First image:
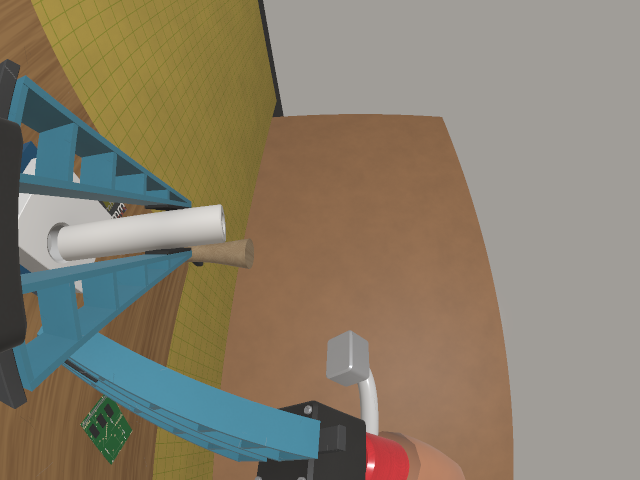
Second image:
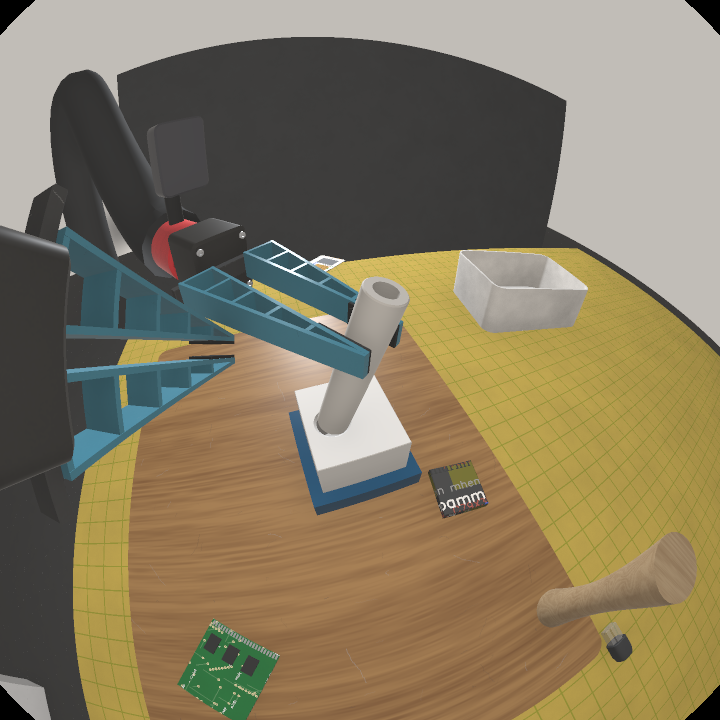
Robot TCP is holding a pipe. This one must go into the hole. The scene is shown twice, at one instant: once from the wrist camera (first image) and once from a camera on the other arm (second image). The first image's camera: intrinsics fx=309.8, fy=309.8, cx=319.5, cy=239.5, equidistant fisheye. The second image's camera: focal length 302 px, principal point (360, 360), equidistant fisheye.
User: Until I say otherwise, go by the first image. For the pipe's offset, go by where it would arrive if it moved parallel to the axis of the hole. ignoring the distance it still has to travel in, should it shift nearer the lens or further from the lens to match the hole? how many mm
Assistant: nearer the lens, 1.8 mm

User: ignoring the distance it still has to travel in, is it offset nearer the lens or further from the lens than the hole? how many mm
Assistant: further from the lens, 1.8 mm

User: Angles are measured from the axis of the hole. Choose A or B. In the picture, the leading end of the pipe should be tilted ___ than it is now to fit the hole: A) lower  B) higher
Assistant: B

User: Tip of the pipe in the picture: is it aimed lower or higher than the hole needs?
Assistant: lower

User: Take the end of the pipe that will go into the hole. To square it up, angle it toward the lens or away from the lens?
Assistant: Away from the lens

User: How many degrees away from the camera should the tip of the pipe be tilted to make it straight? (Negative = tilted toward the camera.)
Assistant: 15.8°

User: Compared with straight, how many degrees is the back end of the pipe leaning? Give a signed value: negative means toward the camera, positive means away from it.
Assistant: +15.8°
